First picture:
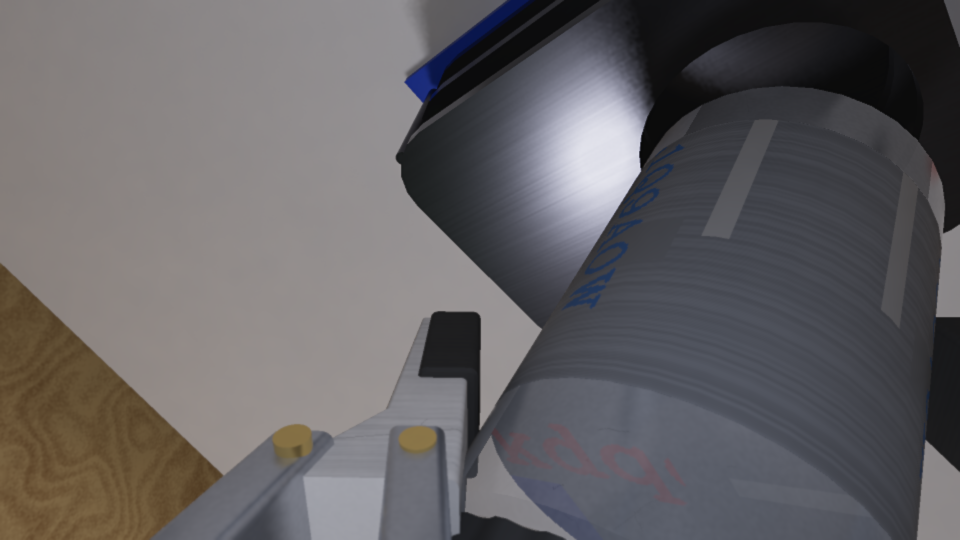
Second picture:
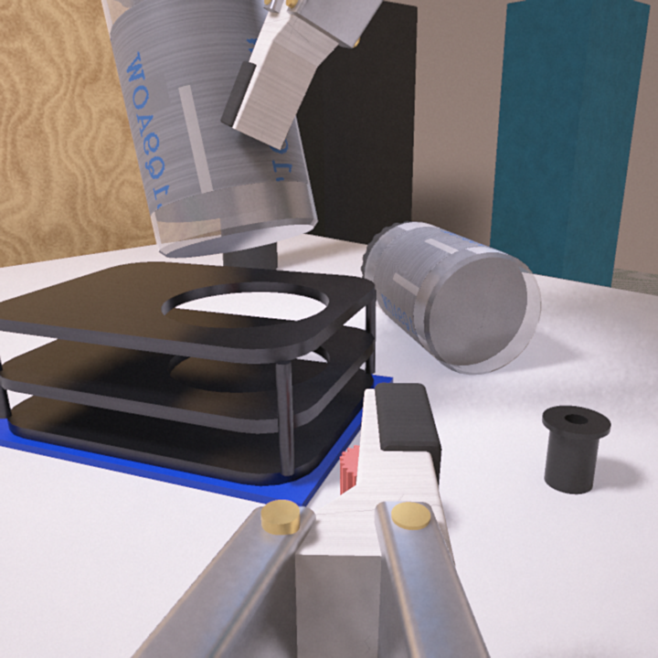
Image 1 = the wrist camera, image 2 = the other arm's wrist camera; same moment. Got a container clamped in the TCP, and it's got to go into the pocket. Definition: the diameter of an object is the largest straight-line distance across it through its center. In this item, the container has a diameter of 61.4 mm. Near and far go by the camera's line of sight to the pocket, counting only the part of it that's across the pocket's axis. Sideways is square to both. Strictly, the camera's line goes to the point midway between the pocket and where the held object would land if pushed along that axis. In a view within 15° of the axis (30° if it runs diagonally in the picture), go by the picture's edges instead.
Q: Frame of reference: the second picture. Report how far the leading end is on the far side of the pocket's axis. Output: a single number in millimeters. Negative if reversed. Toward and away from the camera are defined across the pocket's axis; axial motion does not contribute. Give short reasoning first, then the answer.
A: The second picture: leading end at (240, 242), pocket at (246, 302)
The first picture: leading end at (777, 206), pocket at (770, 149)
Let g be the gap along the axis, d the offset away from the second picture's camera, and s the offset to the right in the second picture
s ≈ -0.8 mm
In the second picture it looks 23.0 mm out along the axis: 0.96 g + 0.27 d = 23.0
In the first picture it looks 13.1 mm out along the axis: 0.57 g - 0.62 d - 0.54 s = 13.1
Solving: g = 23.6 mm, d = 1.3 mm
So: 1.3
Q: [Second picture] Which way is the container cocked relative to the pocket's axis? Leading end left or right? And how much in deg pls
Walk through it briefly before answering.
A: Leading end at (240, 242)
50 mm back along its center line: (212, 112)
If it were straight, that would be at (232, 103)
The difference has a component of 21.0 px left
At about 2.75 px/mm, that's 21.0 / 2.75 = 7.6 mm
Its tail end leans asin(7.6 / 50) = 9° that way, so its leading end points right
So: right, 9°
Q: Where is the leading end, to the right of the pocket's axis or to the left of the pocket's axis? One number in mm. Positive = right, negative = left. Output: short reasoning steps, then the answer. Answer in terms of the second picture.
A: Leading end at (240, 242), pocket at (246, 302)
Gap along the axis ≈ 23.5 mm
Pushed straight in, it lands at (244, 301)
Its miss has a component of 2.0 px left
Scale that way ≈ 2.55 px/mm
Offset = 2.0 / 2.55 = 0.8 mm
So: -0.8
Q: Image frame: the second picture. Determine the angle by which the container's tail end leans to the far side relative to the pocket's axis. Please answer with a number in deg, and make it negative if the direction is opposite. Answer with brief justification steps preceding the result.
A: If it were straight, the container would be seen about 80° from end-on
It's seen about 96° from end-on
Its tail end leans 96 - 80 = 16° to the far side, so its leading end points to the near side
So: 16
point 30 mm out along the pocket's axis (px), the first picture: (789, 224)
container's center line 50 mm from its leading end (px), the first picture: (719, 367)
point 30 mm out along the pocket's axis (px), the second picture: (241, 225)
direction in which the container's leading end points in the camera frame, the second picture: [0.21, 0.98, 0.07]
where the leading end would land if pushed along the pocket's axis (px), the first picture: (763, 149)
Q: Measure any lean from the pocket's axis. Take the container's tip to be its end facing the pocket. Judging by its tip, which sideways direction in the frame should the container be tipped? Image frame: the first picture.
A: Left
